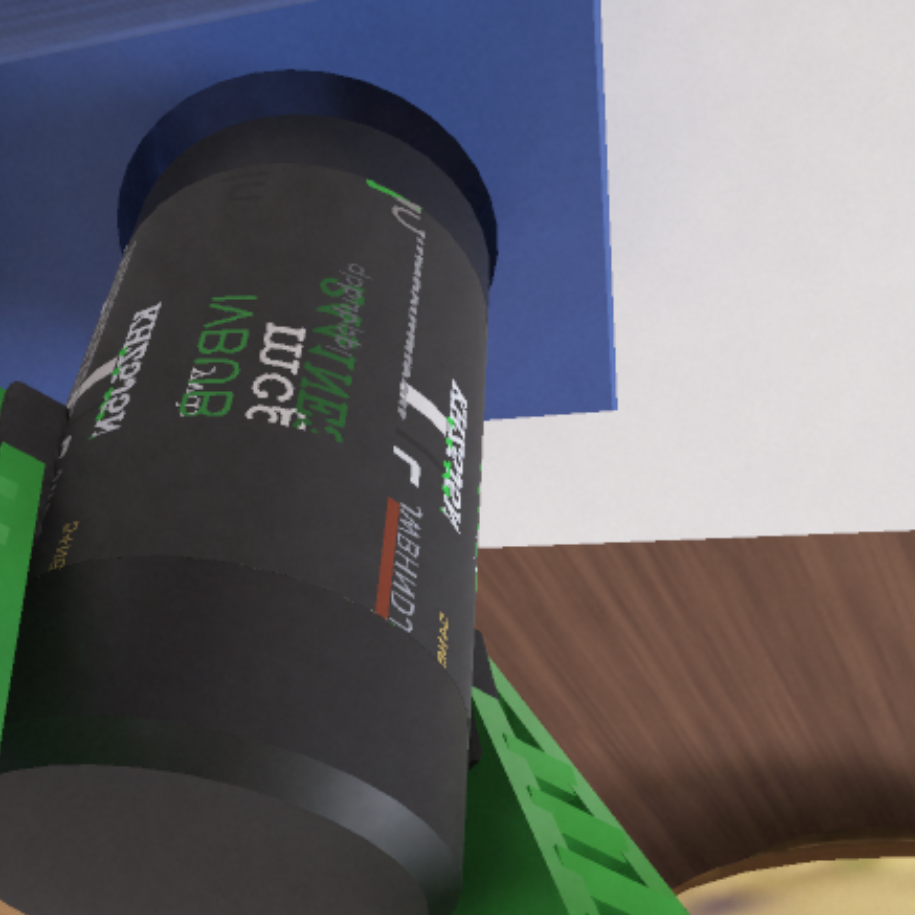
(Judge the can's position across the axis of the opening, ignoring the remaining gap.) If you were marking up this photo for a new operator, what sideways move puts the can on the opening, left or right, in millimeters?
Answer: Left, 1.1 mm
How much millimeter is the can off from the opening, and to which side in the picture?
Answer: 1.1 mm to the right
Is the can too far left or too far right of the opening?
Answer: right
